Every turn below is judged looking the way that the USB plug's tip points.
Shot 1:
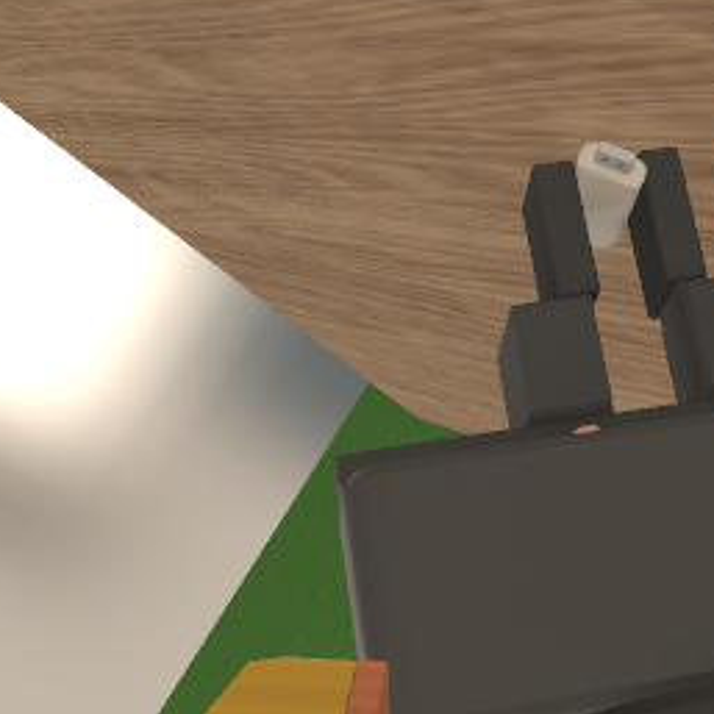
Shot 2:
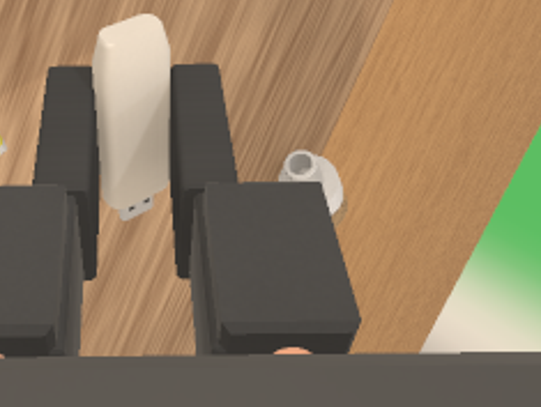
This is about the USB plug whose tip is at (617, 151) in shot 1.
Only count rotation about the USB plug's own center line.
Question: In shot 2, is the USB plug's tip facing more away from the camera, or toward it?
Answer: away
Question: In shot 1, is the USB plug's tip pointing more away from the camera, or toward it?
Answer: toward
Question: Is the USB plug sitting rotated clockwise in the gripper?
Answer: no
